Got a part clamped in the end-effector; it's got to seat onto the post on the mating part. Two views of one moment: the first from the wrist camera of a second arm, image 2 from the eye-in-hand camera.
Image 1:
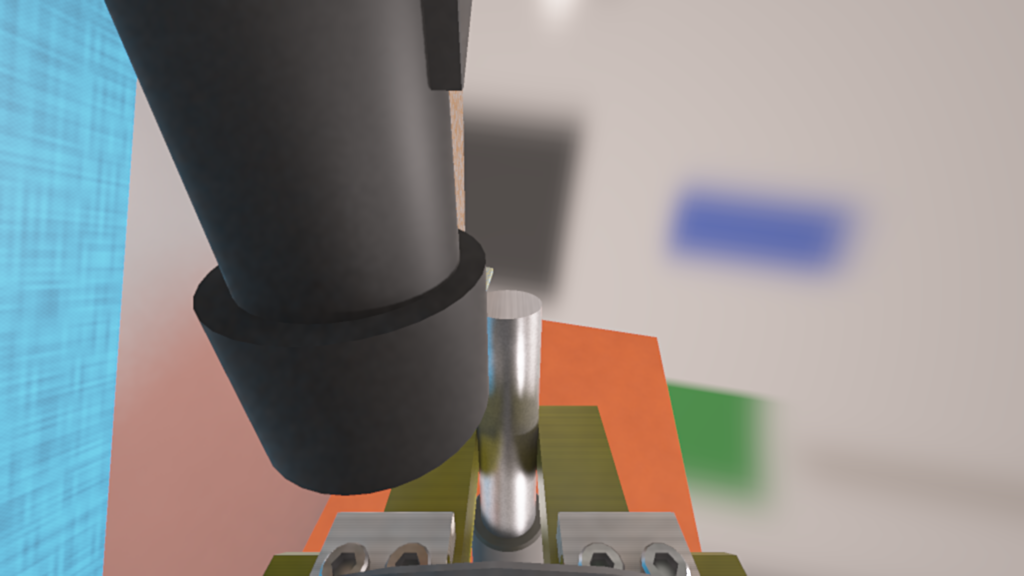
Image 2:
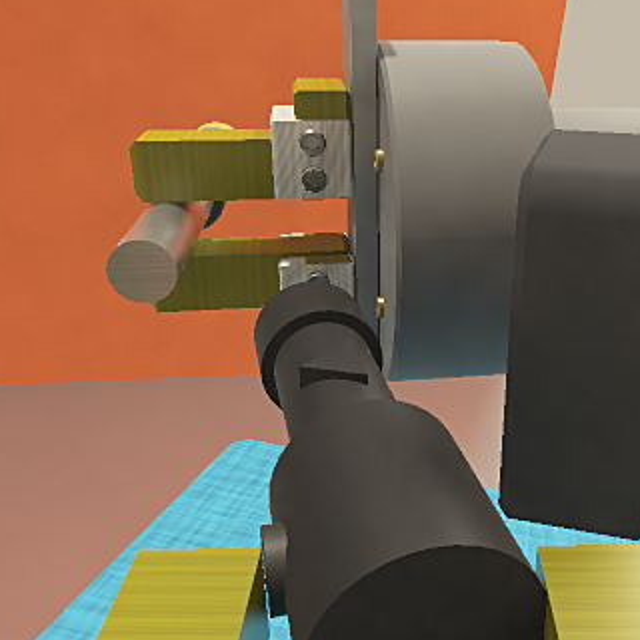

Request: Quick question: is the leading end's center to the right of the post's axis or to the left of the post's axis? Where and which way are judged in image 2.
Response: right
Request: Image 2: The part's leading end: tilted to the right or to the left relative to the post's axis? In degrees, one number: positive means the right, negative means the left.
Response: -8
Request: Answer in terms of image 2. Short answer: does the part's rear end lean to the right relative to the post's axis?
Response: yes
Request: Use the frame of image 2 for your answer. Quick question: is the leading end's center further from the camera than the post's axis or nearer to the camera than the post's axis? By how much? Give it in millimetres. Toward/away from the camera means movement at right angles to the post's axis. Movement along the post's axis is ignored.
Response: further, 1.7 mm
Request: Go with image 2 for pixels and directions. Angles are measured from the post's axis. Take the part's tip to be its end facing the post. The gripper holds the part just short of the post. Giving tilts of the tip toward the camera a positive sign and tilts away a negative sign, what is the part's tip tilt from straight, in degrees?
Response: -4°
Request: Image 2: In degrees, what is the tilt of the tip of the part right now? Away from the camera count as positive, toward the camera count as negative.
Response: +4°
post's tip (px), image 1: (507,303)
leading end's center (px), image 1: (384,394)
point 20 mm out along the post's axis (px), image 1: (506,193)
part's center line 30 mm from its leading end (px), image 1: (309,60)
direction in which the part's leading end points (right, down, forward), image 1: [-0.01, 0.86, 0.51]
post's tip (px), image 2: (142,272)
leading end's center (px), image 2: (310,332)
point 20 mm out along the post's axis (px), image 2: (116,314)
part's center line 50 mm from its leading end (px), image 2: (364,475)
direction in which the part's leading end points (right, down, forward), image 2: [-0.28, -0.35, 0.89]
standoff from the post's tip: 3.5 mm
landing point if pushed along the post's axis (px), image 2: (310,325)
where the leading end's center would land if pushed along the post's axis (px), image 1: (388,421)
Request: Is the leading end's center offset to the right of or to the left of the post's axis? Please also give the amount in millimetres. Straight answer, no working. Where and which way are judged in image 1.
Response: left, 16.9 mm
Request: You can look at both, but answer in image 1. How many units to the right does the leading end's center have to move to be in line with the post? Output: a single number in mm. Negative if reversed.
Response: +16.9
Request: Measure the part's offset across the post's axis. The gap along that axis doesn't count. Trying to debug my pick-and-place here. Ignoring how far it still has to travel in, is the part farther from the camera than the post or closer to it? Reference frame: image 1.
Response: Closer
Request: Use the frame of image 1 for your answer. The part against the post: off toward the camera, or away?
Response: toward the camera
